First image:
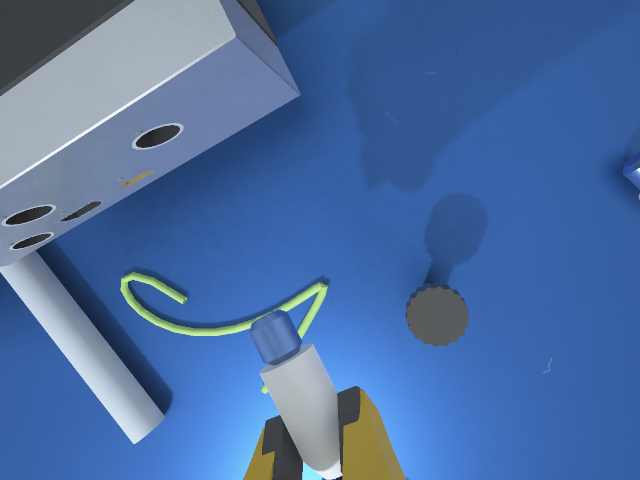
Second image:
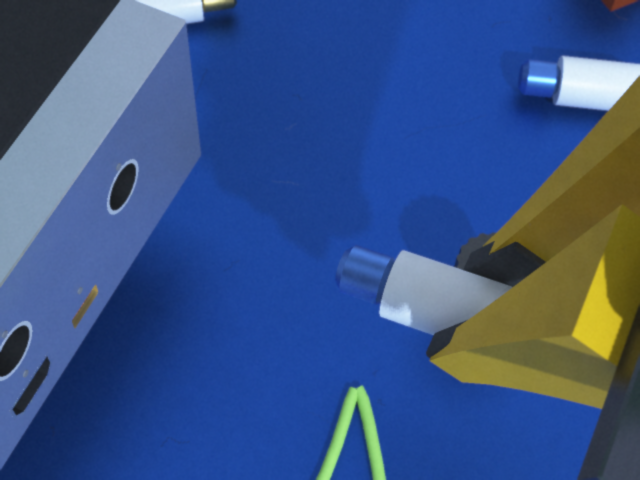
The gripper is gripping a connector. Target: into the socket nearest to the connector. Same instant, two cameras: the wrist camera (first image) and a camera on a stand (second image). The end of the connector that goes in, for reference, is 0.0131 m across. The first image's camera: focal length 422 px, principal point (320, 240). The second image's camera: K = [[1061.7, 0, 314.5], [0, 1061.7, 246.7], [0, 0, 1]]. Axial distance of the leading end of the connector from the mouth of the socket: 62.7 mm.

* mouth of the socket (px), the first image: (158, 136)
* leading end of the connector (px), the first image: (265, 316)
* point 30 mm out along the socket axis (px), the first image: (203, 226)
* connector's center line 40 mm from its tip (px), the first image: (325, 436)
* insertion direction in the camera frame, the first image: [-0.45, -0.89, -0.03]
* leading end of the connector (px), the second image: (342, 266)
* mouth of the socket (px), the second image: (122, 186)
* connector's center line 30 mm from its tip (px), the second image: (451, 303)
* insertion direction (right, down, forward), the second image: [-0.91, -0.38, 0.19]
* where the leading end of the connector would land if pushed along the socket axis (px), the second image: (131, 177)
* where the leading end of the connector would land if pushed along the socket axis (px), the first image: (171, 130)
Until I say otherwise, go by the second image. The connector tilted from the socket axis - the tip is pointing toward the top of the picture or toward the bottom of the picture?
down
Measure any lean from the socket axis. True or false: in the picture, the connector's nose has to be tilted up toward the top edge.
True
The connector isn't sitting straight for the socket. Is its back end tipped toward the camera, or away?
Toward
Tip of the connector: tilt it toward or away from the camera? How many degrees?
Toward, 3.4°
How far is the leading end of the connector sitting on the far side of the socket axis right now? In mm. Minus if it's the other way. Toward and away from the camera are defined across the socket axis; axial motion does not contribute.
+2.8
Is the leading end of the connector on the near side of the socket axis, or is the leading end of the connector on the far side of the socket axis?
far side
